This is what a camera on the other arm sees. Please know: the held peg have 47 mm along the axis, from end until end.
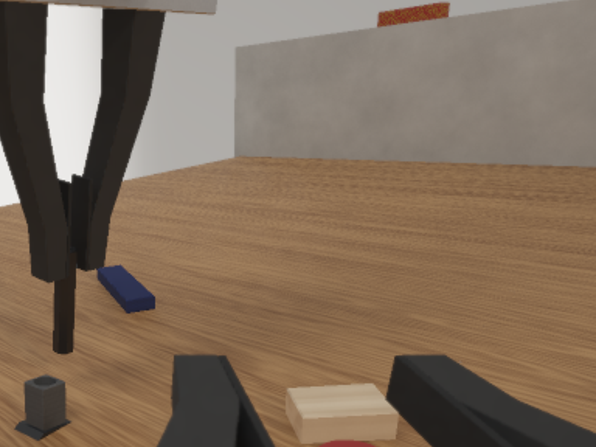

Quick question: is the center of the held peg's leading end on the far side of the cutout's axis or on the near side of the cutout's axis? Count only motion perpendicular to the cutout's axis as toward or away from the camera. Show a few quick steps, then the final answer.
Tip at x=63, y=349, cutout at x=44, y=381
Gap along the axis ≈ 2.6 mm
Pushed straight in, it lands at x=63, y=355
Its miss has a component of 25.3 px to the far side
Scale that way ≈ 0.8 px/mm
Offset = 25.3 / 0.8 = 31.6 mm
So: Far side
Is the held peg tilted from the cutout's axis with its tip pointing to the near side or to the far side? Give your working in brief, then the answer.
If it were straight, the held peg would be seen about 72° from end-on
It's seen about 62° from end-on
Its rear end leans 72 - 62 = 10° to the near side, so its tip points to the far side
So: Far side
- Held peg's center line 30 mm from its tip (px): x=64, y=287
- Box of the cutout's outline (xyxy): [32, 377, 56, 385]
